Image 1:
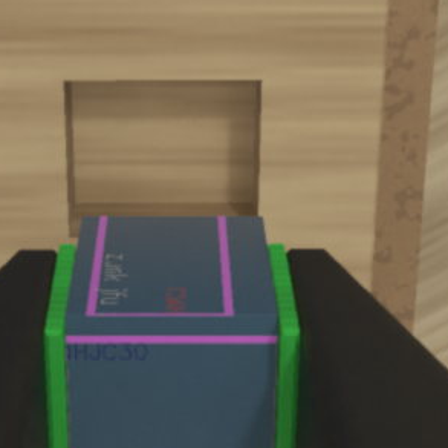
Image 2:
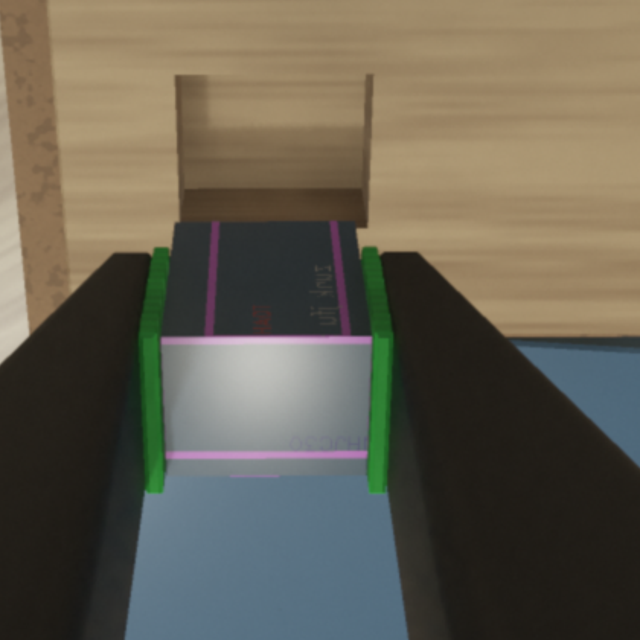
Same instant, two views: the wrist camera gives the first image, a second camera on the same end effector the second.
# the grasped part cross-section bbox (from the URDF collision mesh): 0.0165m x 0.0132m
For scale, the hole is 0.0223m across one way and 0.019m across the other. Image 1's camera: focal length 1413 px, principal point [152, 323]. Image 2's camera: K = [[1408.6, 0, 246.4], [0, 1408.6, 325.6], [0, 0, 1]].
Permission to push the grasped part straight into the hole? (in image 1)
Yes. It's lined up and straight, so guide it straight in.

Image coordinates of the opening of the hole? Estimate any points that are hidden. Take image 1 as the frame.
[162, 160]

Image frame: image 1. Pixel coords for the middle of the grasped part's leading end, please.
[172, 282]

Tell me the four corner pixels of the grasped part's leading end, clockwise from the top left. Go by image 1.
[82, 216], [262, 215], [259, 346], [86, 346]

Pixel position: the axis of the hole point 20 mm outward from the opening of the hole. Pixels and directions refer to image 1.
[161, 222]

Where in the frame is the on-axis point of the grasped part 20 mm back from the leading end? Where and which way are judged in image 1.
[171, 380]

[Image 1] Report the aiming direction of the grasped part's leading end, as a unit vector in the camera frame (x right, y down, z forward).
[0.02, -0.42, 0.91]

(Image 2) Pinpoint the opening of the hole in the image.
[273, 153]

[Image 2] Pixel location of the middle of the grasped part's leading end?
[264, 285]

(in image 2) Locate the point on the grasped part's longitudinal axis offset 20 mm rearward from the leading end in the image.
[266, 397]

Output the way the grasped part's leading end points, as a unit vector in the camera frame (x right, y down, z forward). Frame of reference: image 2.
[0.01, -0.48, 0.88]

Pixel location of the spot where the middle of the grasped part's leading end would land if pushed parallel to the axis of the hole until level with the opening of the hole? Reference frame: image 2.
[264, 149]

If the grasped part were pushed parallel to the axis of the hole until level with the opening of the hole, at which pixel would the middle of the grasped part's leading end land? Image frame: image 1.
[172, 165]

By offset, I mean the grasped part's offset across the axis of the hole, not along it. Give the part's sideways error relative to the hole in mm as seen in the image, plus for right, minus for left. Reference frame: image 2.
-1.1 mm

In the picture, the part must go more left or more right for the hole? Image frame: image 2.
More right
